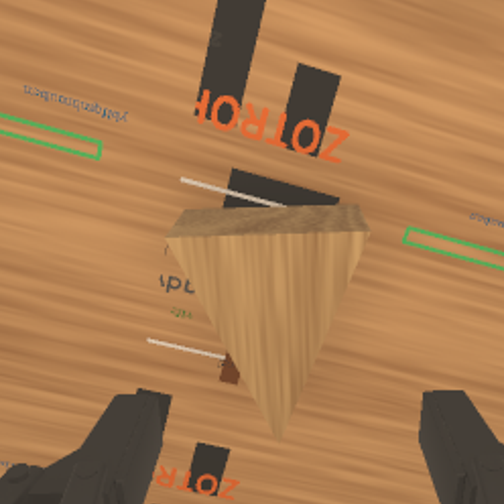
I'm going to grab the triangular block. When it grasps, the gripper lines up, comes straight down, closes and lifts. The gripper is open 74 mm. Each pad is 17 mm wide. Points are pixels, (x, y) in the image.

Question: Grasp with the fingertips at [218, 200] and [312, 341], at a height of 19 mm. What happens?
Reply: A finger hits the triangular block on the way in.
